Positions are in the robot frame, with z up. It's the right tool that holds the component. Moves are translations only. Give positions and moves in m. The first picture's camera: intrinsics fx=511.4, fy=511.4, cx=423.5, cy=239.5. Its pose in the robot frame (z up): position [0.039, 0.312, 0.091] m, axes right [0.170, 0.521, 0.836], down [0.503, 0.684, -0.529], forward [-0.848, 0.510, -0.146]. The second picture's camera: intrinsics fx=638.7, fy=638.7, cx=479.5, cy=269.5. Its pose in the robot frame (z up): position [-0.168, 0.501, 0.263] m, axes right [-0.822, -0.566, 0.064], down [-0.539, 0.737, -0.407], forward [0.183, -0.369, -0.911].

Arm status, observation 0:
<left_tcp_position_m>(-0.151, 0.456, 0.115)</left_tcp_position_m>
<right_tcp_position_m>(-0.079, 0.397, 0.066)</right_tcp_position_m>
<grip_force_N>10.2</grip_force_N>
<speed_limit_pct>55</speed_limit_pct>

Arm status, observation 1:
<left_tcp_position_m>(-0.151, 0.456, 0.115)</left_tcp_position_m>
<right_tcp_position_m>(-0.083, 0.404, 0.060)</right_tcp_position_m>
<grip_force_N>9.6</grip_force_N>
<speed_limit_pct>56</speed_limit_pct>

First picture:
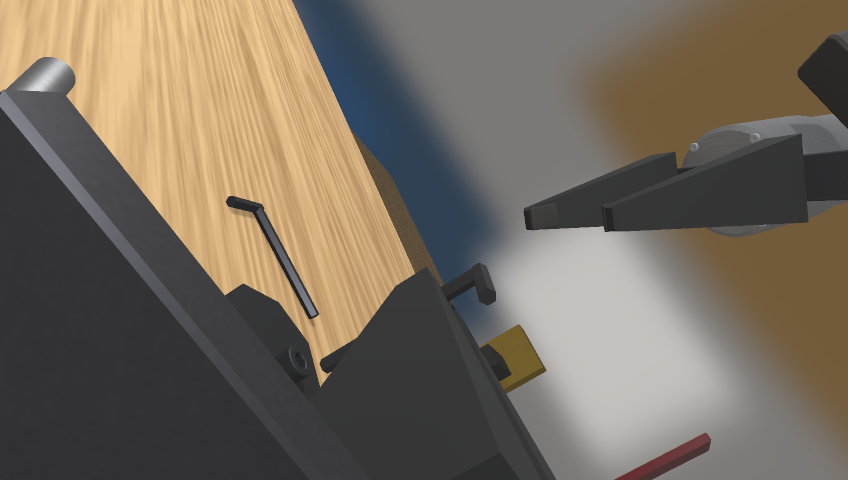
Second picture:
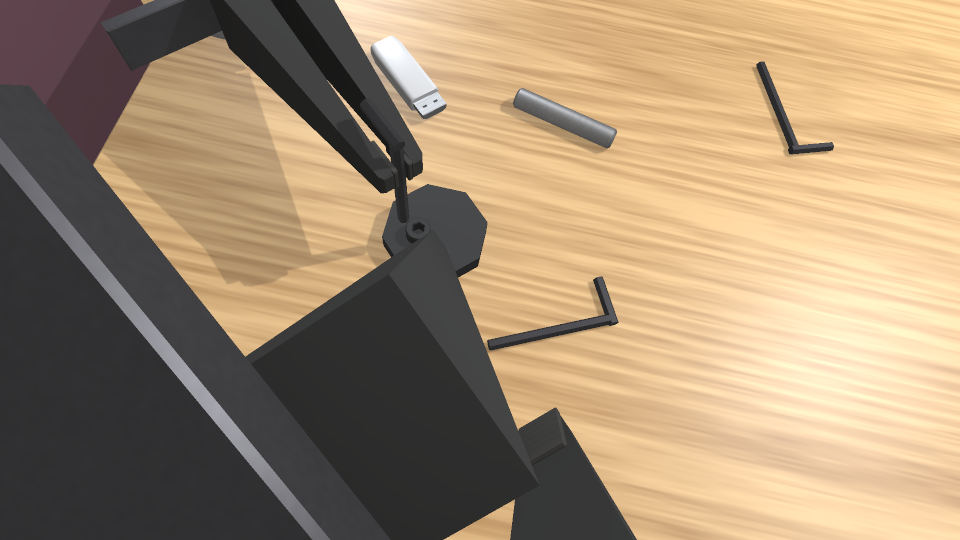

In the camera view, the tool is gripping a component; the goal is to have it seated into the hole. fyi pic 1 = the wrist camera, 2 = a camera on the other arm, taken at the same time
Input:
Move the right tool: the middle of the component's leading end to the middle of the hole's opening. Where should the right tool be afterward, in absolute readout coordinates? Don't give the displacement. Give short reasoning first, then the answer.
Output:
Now at (-0.083, 0.404, 0.060)
Move by (-0.005, -0.003, -0.007)
x: -0.083 - 0.005 = -0.088
y: 0.404 - 0.003 = 0.401
z: 0.060 - 0.007 = 0.053
So: (-0.088, 0.401, 0.053)
